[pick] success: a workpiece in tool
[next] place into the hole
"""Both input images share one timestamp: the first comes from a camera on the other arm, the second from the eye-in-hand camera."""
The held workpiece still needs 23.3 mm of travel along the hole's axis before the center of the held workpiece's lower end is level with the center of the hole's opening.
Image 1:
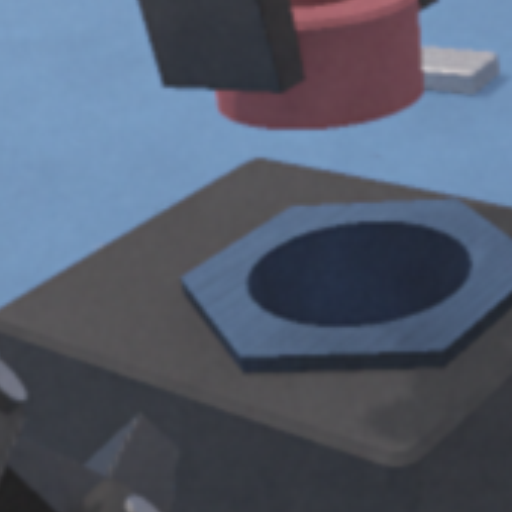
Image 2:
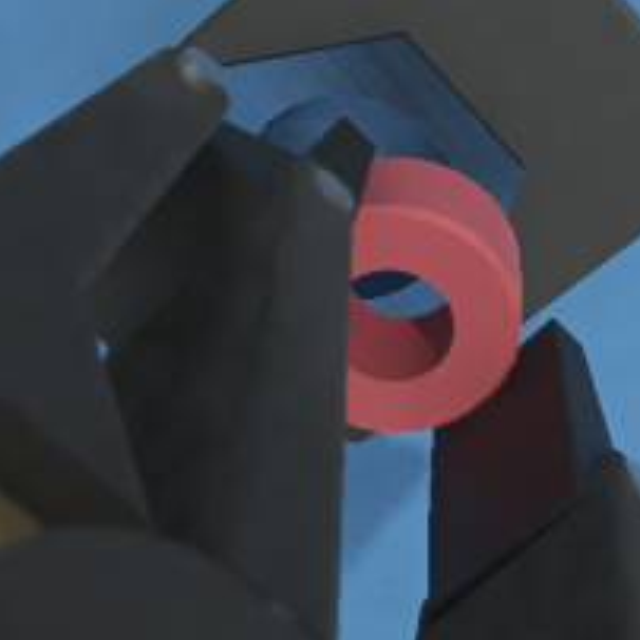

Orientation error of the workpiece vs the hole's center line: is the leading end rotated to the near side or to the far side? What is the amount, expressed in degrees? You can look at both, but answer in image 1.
1° to the near side

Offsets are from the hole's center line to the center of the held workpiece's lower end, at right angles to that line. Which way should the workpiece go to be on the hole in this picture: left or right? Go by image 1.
right

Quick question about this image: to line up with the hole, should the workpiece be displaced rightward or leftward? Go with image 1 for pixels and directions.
It should be displaced rightward.

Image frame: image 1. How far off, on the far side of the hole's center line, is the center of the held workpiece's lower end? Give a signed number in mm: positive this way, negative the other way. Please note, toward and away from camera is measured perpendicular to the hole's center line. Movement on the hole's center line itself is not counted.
10.1

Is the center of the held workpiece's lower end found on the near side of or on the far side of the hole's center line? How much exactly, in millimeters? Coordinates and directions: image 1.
10.1 mm to the far side

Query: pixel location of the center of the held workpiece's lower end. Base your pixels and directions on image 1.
(320, 94)

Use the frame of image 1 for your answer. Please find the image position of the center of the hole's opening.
(358, 270)

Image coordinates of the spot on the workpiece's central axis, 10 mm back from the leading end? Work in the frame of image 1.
(313, 26)

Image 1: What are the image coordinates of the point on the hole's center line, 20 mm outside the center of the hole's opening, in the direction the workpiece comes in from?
(343, 139)

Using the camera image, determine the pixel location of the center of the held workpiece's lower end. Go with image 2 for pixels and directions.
(402, 266)

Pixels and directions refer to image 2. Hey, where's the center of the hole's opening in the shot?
(346, 200)

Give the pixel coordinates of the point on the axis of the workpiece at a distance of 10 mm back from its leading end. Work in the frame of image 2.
(394, 306)

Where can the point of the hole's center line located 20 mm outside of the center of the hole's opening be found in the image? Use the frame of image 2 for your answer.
(324, 258)

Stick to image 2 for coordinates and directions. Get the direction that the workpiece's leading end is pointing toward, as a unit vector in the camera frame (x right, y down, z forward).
[0.04, -0.33, 0.94]

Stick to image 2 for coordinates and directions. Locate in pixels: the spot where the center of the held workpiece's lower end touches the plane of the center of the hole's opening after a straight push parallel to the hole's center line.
(417, 197)

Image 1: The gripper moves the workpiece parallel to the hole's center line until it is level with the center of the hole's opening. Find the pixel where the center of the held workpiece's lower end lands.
(338, 241)

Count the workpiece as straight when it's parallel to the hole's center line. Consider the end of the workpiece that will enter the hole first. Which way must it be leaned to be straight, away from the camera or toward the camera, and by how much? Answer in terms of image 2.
Away from the camera, 2°
